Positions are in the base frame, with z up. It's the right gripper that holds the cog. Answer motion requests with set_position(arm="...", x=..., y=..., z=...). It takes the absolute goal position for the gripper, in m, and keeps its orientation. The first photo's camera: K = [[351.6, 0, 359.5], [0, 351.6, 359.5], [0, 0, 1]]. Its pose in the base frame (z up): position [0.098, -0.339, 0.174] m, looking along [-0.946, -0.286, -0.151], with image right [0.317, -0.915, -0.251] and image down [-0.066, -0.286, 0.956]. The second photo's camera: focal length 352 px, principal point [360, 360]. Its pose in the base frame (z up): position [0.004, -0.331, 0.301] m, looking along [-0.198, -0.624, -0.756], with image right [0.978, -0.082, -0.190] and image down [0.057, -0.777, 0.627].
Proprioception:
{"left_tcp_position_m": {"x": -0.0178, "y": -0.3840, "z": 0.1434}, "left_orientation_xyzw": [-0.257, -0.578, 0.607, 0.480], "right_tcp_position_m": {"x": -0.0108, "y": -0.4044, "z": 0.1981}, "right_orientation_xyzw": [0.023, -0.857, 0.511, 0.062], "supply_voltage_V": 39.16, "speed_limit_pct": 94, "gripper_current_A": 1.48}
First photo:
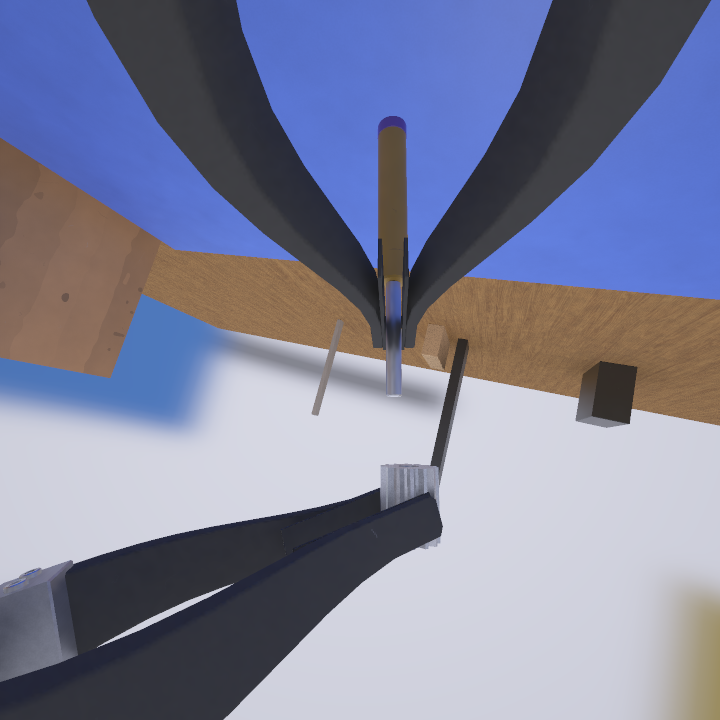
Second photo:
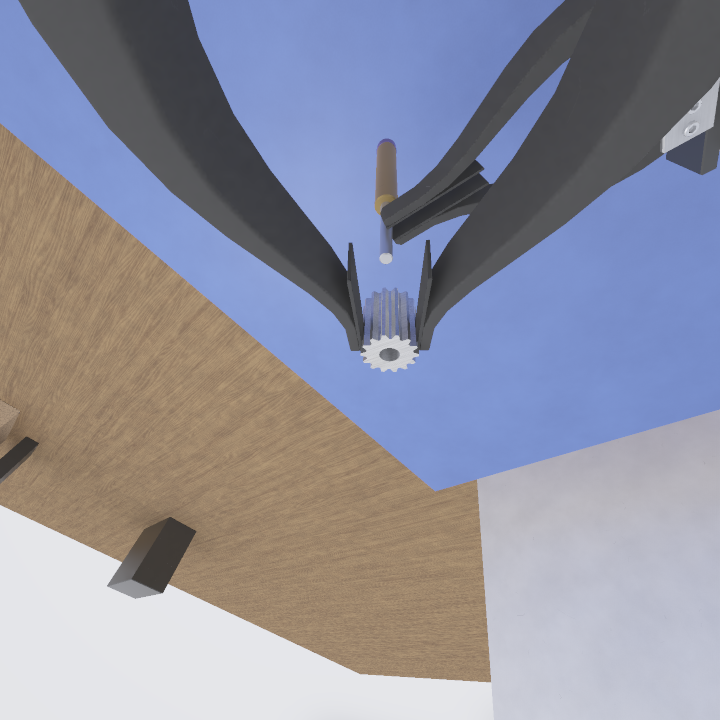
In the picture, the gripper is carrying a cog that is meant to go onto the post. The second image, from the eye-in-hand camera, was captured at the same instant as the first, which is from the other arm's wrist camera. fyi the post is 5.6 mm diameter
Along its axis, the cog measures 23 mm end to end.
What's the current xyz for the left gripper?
{"x": -0.0178, "y": -0.3840, "z": 0.1434}

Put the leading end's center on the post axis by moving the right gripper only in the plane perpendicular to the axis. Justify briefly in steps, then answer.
Now at {"x": -0.0108, "y": -0.4044, "z": 0.1981}
Move by {"x": -0.0009, "y": 0.0047, "z": 0.0011}
x: -0.0108 - 0.0009 = -0.0117
y: -0.4044 + 0.0047 = -0.3997
z: 0.1981 + 0.0011 = 0.1992
Answer: set_position(arm="right", x=-0.0117, y=-0.3997, z=0.1992)
